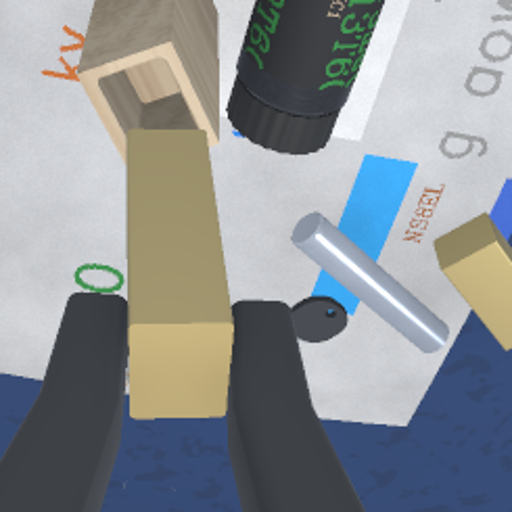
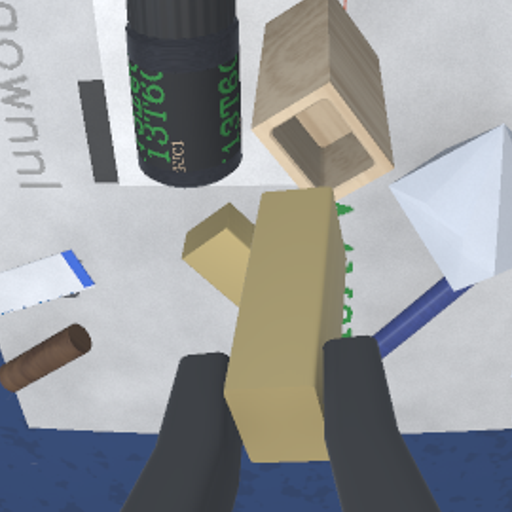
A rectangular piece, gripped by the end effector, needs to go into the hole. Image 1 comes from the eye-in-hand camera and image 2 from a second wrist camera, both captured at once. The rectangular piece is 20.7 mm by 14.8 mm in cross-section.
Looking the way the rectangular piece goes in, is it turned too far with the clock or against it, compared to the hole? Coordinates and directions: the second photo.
With it
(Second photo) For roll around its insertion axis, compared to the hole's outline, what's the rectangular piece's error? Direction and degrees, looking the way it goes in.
Clockwise 25°
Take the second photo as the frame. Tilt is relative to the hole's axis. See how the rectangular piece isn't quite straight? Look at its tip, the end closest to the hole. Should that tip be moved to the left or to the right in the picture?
Left
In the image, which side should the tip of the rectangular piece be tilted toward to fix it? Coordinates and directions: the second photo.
Left
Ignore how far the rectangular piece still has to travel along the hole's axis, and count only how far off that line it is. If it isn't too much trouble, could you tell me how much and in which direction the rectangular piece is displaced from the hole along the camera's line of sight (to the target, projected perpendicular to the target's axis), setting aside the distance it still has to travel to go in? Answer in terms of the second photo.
3.3 mm away from the camera
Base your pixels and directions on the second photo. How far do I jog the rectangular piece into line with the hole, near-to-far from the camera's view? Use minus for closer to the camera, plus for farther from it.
-3.3 mm
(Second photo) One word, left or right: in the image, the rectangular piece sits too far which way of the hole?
left
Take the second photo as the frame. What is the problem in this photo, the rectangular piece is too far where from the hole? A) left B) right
A
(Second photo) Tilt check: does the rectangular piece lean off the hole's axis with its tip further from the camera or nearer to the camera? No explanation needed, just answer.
Nearer
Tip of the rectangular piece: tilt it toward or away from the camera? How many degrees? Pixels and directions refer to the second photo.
Away, 3°
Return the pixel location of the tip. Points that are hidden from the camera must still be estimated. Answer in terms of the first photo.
(165, 175)
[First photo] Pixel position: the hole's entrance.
(149, 109)
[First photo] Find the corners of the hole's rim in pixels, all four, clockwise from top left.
(95, 81), (163, 57), (201, 137), (136, 157)
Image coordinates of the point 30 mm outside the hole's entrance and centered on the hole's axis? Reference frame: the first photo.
(140, 197)
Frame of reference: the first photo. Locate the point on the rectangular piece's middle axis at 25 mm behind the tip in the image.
(171, 259)
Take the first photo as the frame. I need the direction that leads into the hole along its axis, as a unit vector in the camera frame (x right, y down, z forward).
[-0.02, -0.53, 0.85]
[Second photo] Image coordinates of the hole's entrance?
(323, 149)
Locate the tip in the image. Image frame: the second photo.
(304, 228)
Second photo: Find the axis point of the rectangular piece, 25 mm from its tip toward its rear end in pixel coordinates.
(294, 314)
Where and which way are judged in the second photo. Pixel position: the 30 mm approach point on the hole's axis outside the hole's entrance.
(324, 226)
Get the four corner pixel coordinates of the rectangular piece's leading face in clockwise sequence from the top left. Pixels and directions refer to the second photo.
(260, 192), (332, 185), (347, 262), (279, 267)
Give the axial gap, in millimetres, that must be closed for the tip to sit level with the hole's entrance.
26.1 mm
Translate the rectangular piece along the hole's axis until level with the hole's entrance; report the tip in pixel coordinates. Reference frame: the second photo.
(306, 161)
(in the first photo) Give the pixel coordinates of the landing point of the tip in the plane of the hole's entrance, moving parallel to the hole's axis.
(170, 100)
